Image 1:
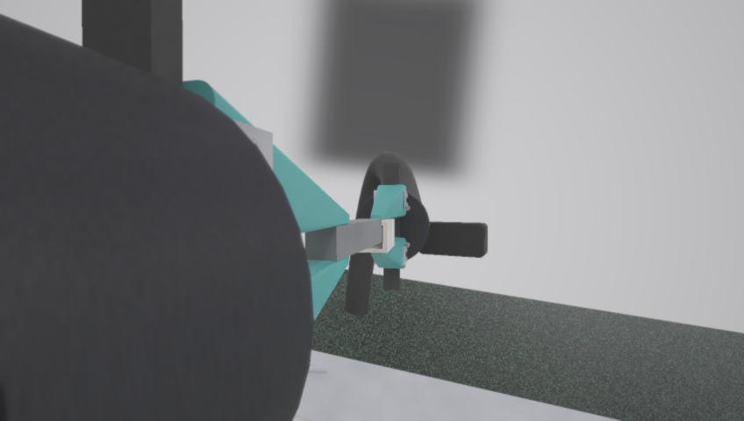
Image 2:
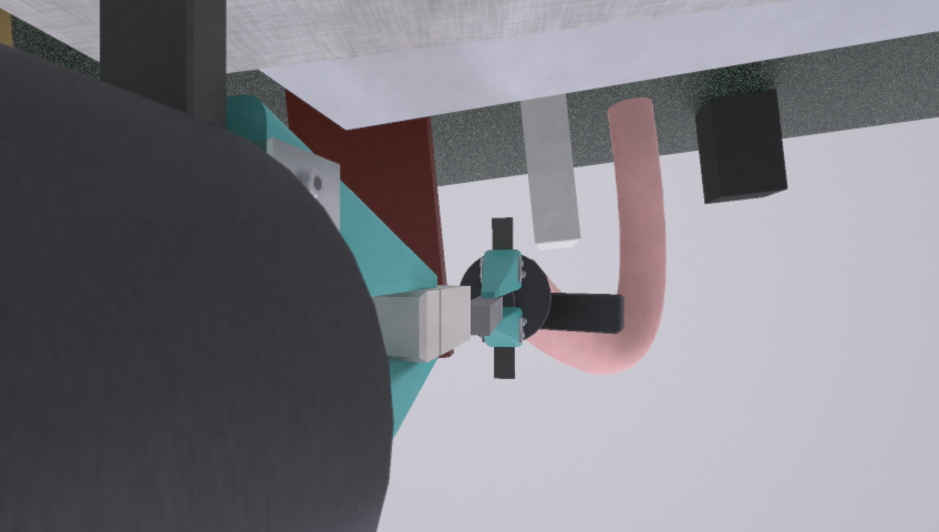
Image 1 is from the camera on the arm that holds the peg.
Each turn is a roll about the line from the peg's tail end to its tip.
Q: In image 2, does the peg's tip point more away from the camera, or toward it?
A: toward

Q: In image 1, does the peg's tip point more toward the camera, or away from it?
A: away
